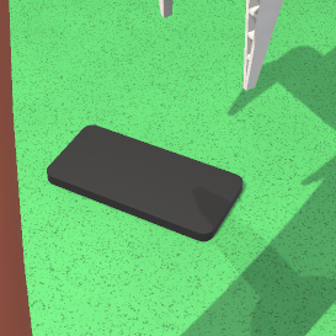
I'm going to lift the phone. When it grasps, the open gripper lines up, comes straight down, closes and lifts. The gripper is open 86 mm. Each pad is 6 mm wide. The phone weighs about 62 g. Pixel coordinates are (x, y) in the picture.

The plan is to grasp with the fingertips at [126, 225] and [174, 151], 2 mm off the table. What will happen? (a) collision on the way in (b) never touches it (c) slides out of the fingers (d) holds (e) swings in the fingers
d
